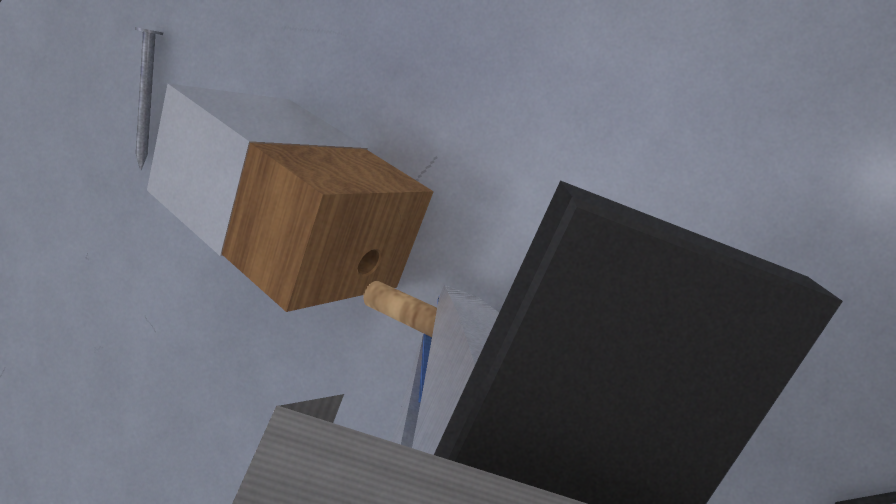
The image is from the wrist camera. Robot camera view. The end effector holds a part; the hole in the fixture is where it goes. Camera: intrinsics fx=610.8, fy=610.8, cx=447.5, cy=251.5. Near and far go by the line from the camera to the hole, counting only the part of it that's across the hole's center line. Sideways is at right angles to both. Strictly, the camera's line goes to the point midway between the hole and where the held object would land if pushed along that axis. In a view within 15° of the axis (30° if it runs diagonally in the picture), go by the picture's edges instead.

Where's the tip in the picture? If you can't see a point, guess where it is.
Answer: (369, 292)
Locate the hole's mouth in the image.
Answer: (369, 262)
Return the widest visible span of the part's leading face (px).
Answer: 19 px
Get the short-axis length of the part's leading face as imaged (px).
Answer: 11 px
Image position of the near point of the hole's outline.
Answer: (363, 257)
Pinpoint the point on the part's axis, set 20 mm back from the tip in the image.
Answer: (431, 320)
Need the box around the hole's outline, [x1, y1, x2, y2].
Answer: [358, 250, 380, 275]
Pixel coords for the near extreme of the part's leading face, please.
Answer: (365, 288)
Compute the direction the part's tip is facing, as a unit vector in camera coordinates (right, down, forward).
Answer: [-0.80, -0.31, 0.51]
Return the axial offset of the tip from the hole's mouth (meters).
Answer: 0.004 m
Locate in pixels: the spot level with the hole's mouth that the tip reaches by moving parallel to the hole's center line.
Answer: (358, 283)
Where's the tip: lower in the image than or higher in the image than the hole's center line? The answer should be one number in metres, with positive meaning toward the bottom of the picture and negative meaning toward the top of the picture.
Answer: 0.006
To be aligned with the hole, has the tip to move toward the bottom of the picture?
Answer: No
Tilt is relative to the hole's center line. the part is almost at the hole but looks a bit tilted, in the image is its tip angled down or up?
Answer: its tip is angled down.
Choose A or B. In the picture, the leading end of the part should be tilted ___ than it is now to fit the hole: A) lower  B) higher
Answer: B
